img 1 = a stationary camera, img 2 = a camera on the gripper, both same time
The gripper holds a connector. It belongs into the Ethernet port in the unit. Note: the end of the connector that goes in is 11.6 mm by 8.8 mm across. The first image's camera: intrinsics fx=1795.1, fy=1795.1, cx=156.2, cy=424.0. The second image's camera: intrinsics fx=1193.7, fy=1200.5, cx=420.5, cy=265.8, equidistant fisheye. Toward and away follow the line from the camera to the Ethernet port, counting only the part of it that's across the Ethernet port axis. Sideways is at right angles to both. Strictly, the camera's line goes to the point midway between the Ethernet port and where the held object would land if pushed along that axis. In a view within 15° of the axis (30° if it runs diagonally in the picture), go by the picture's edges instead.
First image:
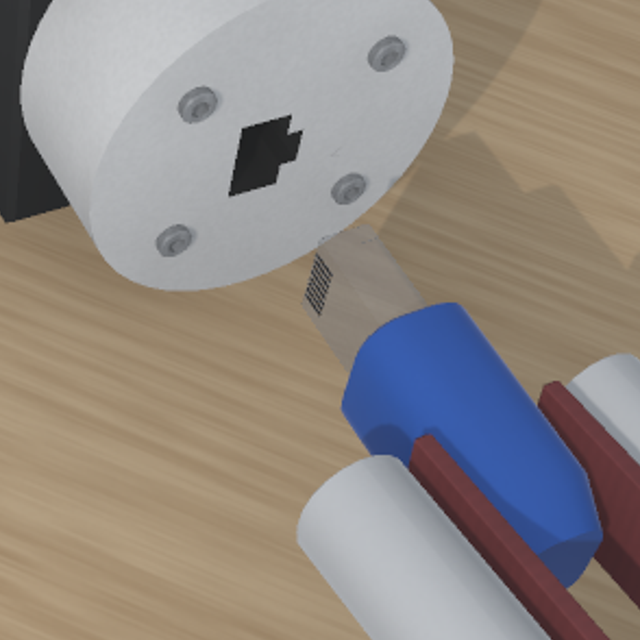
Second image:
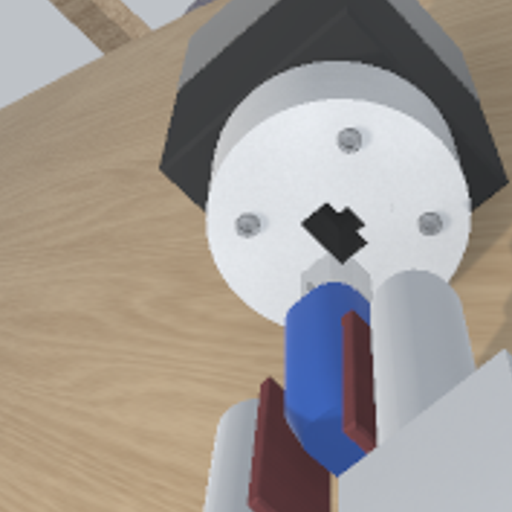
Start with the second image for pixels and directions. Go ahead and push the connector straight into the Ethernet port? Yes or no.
Yes. It's lined up and straight, so guide it straight in.
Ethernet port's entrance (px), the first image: (259, 156)
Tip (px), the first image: (333, 263)
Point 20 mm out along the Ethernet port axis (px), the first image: (340, 273)
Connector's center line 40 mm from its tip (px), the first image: (521, 531)
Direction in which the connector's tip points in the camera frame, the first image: [-0.45, -0.75, 0.49]
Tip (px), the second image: (337, 283)
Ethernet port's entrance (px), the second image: (334, 233)
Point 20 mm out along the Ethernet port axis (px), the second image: (338, 288)
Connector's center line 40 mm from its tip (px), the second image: (348, 421)
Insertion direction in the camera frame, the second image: [-0.09, -0.49, 0.86]
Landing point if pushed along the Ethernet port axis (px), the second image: (333, 233)
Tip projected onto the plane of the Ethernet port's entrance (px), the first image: (259, 156)
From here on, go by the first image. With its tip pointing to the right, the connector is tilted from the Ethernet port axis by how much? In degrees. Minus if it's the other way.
0
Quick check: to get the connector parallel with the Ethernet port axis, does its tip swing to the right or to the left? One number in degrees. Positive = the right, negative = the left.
0
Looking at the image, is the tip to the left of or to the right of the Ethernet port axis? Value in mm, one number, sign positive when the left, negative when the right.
0
